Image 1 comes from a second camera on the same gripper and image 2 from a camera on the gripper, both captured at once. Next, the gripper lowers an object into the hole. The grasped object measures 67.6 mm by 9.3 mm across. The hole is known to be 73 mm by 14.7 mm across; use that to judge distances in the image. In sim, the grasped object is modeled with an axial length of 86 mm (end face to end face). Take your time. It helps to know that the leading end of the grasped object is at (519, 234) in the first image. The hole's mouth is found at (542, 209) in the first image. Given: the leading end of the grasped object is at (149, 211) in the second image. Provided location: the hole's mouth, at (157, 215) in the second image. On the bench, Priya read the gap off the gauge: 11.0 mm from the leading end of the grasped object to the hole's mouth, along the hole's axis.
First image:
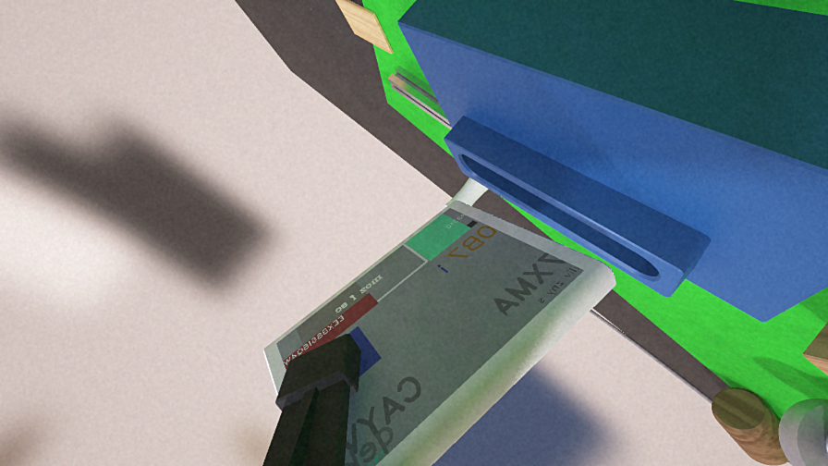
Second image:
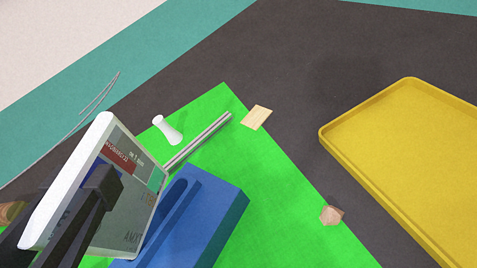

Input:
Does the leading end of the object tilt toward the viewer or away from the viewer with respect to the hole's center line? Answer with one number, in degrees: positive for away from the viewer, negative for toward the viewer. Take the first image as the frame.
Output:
14
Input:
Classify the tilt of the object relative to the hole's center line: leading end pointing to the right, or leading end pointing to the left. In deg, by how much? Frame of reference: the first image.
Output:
right, 8°
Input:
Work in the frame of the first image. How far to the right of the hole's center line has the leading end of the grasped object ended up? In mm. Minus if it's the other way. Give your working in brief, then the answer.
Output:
Leading end at (519, 234), hole at (542, 209)
Gap along the axis ≈ 11.0 mm
Pushed straight in, it lands at (541, 208)
Its miss has a component of 2.2 px to the left
Scale that way ≈ 3.2 px/mm
Offset = 2.2 / 3.2 = 0.7 mm
Answer: -0.7
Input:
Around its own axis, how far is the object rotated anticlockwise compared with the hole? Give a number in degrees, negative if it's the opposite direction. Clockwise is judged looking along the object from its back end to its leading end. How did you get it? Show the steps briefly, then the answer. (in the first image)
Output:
Across its leading end, its midline runs from (515, 224) to (522, 243)
Matched to the hole, that would run from (519, 226) to (519, 241)
So it's rolled about 20° anticlockwise
Answer: 20
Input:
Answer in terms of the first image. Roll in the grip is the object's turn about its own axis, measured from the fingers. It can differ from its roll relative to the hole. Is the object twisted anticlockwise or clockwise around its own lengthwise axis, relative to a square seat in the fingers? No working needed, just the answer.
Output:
clockwise
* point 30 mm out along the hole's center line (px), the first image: (482, 280)
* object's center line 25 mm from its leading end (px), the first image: (461, 283)
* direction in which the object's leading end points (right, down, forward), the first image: [0.77, -0.60, 0.23]
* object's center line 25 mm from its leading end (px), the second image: (134, 202)
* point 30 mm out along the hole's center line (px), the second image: (132, 203)
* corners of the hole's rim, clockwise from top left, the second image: (179, 175), (189, 182), (130, 264), (121, 253)
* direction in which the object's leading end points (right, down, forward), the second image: [0.09, 0.53, 0.84]
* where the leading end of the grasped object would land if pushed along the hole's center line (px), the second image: (158, 215)
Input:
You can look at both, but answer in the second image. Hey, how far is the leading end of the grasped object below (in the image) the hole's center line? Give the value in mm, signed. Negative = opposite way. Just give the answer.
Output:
-0.5
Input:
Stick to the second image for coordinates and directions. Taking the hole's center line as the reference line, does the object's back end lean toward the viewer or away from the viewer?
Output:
toward
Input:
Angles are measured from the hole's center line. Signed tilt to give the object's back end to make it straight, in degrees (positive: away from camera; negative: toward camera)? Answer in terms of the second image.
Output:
+16°
